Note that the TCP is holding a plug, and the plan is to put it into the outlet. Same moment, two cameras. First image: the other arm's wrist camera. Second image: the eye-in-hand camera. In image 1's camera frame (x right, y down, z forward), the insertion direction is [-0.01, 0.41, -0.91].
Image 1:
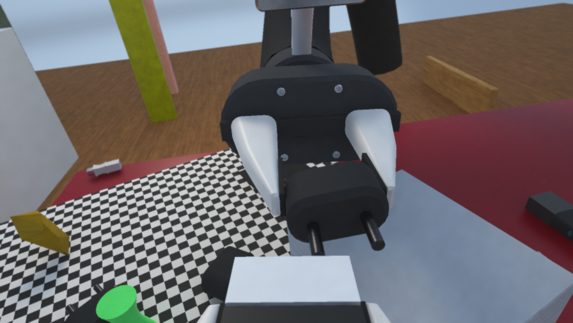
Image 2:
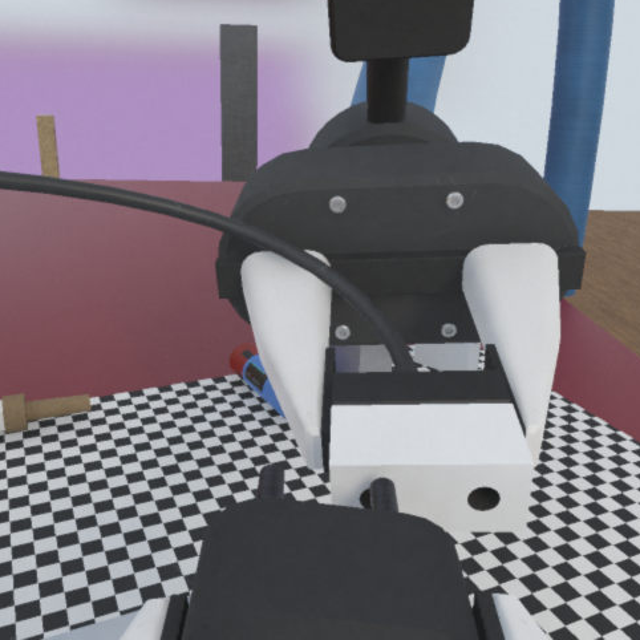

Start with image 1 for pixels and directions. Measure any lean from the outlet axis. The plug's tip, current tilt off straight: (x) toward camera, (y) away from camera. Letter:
y
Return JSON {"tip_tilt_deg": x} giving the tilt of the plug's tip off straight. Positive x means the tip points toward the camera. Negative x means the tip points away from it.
{"tip_tilt_deg": -4}
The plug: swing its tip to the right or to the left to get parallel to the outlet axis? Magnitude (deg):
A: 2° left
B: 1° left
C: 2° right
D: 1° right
A
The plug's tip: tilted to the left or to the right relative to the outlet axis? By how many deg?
Right, 2°
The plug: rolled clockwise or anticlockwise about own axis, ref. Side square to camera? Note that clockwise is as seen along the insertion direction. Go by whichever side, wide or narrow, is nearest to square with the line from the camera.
Anticlockwise
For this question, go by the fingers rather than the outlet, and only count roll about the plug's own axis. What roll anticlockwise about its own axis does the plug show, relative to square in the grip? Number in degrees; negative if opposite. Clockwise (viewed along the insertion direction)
-10
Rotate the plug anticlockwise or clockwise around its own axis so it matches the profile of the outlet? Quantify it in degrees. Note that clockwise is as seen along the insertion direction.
Anticlockwise, 11°
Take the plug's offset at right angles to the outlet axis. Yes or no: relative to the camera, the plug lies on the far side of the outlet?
No
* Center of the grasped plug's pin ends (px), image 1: (348, 252)
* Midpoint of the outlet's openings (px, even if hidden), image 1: (292, 276)
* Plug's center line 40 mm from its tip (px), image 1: (328, 185)
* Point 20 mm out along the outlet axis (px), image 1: (291, 236)
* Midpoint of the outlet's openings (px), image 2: (429, 499)
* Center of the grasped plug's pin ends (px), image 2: (327, 479)
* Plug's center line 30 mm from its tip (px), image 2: (330, 628)
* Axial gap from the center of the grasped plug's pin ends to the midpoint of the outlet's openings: 2.5 mm
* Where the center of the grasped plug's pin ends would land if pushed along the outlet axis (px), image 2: (327, 469)
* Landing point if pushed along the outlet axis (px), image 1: (350, 257)
